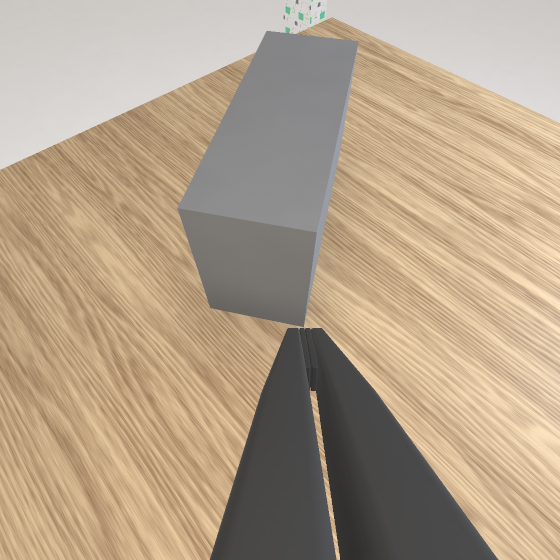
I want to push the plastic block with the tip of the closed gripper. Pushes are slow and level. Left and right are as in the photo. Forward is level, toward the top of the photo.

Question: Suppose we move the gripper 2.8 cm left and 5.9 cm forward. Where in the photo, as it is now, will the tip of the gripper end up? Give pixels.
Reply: (240, 220)

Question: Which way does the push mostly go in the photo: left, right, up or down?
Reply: up

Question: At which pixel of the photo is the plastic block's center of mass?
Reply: (284, 174)

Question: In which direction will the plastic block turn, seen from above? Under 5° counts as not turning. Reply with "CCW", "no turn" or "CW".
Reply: CW

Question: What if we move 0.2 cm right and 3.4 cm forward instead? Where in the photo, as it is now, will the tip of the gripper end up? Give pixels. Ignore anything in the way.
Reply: (305, 265)

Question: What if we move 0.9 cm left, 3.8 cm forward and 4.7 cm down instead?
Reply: (280, 308)

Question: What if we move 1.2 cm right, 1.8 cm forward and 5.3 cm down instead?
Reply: (319, 346)

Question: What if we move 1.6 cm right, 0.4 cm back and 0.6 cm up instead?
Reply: (348, 342)

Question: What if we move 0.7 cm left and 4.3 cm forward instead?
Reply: (285, 247)

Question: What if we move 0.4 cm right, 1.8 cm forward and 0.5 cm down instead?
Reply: (310, 303)

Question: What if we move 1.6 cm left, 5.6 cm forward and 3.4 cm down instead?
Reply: (267, 267)
